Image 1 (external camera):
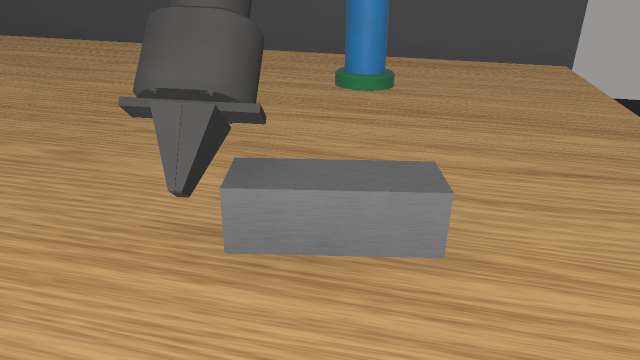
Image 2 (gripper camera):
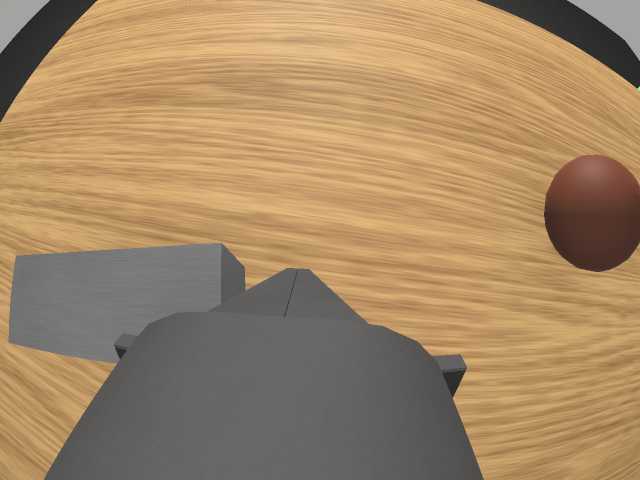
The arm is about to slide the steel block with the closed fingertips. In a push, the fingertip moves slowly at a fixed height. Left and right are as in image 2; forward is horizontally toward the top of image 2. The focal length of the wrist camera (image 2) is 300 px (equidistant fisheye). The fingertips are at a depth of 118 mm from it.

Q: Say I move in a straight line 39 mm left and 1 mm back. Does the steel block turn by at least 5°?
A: No.

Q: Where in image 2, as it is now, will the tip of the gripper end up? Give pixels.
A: (203, 281)
